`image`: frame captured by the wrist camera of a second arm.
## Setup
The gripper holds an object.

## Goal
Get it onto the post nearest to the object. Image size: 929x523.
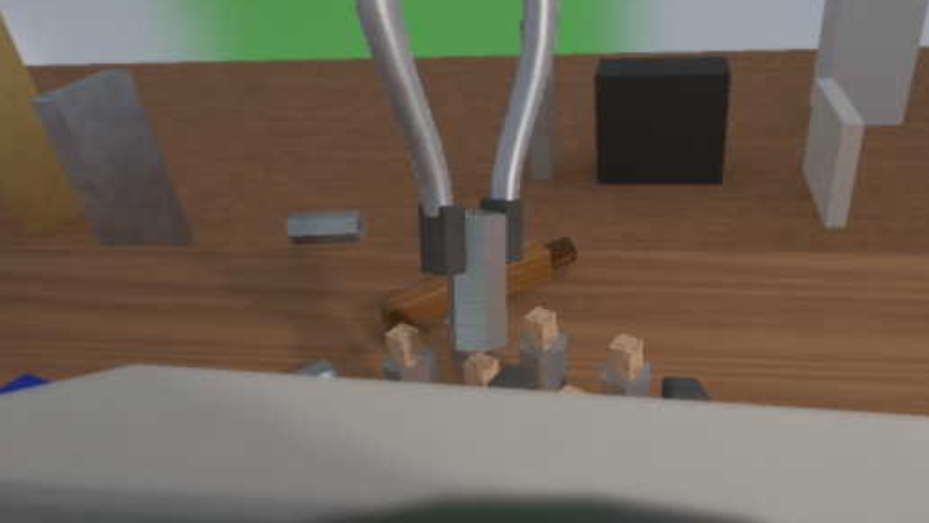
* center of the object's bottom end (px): [477, 344]
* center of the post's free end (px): [480, 361]
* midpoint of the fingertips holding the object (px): [474, 266]
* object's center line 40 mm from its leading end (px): [475, 229]
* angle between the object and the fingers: 0°
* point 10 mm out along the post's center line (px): [476, 338]
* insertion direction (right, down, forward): [0.04, 0.81, 0.58]
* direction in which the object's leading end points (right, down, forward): [-0.02, 0.95, 0.30]
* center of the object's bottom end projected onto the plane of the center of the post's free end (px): [480, 361]
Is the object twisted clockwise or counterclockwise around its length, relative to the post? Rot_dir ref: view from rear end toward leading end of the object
counterclockwise
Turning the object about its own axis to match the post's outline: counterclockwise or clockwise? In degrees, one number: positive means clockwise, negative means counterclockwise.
27
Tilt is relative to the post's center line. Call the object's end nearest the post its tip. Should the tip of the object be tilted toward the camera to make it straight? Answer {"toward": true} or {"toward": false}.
{"toward": false}
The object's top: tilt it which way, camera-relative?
Toward the camera.
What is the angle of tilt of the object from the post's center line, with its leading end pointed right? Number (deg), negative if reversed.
-7
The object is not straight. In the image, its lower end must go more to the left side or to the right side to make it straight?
right
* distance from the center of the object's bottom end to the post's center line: 0.2 mm
